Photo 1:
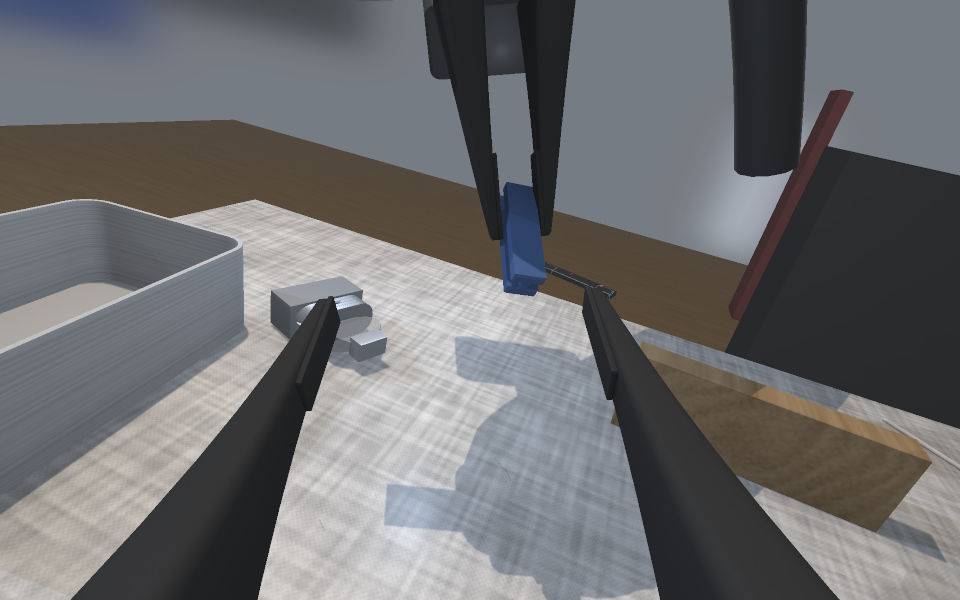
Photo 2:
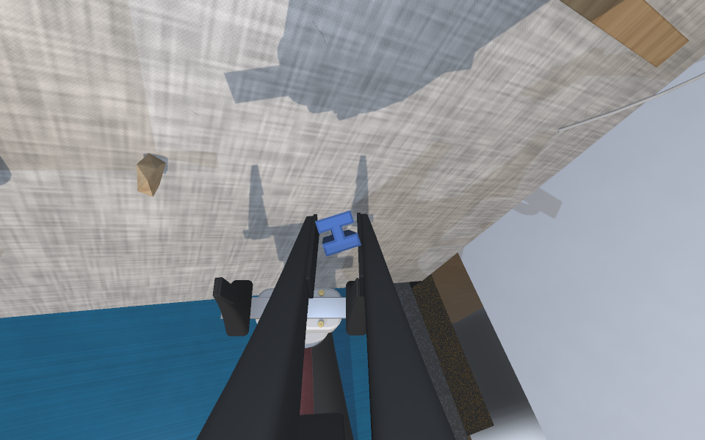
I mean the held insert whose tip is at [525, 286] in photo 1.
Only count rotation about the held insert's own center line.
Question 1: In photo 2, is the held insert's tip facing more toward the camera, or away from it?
away

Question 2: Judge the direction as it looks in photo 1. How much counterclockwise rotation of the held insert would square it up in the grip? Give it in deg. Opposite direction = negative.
15.1

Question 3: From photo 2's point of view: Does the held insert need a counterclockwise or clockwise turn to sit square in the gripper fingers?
clockwise

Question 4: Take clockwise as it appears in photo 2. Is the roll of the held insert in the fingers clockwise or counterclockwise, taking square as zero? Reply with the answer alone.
counterclockwise

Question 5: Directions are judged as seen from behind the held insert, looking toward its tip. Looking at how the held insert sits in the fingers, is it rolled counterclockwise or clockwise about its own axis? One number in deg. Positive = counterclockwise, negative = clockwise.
15.1
